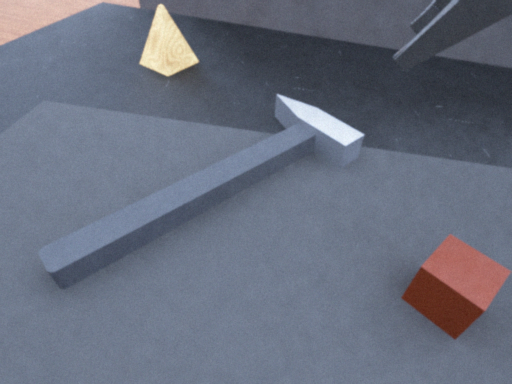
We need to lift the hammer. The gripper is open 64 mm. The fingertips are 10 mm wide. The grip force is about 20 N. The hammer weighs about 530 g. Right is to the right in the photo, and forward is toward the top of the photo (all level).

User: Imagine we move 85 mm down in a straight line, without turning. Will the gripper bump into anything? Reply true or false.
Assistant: false
